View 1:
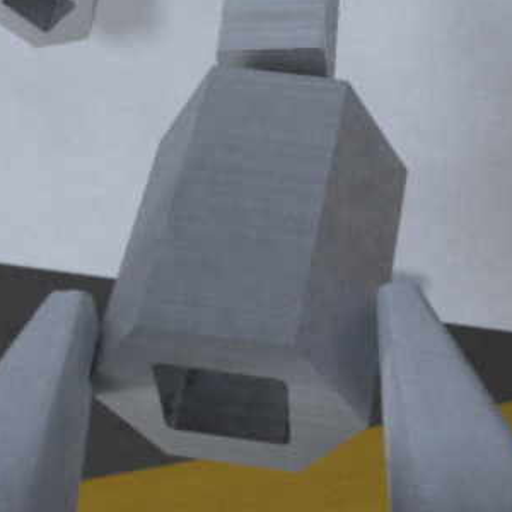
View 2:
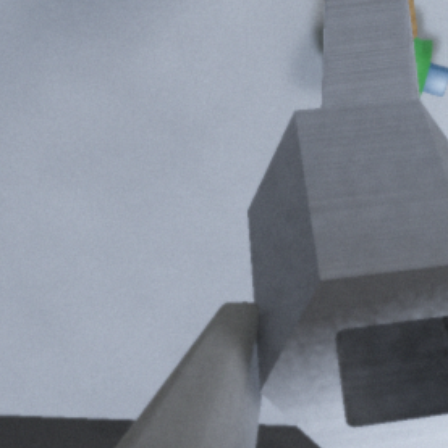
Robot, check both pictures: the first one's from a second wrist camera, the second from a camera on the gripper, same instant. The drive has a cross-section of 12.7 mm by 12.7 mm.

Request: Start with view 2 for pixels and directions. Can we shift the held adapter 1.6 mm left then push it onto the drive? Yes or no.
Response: No. That move goes the wrong way. Swing the held adapter's rear end 6° left, pivoting on its leading end. Turn it 5° counterclockwise, as seen from its rear end. Move the held adapter 1.6 mm right. Then slide it straight on.
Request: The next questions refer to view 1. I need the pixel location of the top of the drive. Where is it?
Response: [275, 91]
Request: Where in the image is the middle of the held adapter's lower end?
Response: [283, 153]
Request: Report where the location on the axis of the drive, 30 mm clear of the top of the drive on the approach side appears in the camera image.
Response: [254, 292]
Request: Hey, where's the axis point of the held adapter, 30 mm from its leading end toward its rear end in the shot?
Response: [231, 373]
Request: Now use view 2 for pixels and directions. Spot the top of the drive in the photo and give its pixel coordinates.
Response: [377, 157]
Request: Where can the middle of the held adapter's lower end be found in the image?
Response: [365, 196]
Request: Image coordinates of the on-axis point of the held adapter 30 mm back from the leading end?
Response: [400, 348]
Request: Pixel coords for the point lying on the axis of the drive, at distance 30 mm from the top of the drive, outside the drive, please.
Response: [383, 299]
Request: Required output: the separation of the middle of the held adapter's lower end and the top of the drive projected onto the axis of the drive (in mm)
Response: 9.7 mm
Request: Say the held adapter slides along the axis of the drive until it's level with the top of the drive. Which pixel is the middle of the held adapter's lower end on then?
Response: [364, 155]
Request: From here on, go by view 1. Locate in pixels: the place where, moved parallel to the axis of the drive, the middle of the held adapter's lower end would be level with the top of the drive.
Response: [289, 93]
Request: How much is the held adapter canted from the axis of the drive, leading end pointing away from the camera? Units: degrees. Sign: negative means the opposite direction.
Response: -2
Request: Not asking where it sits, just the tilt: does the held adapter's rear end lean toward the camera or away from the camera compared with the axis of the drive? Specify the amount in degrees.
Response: away, 2°
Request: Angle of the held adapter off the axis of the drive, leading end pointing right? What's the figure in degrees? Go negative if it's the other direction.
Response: +6
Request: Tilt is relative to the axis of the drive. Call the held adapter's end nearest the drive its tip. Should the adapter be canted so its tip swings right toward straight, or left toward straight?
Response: Left
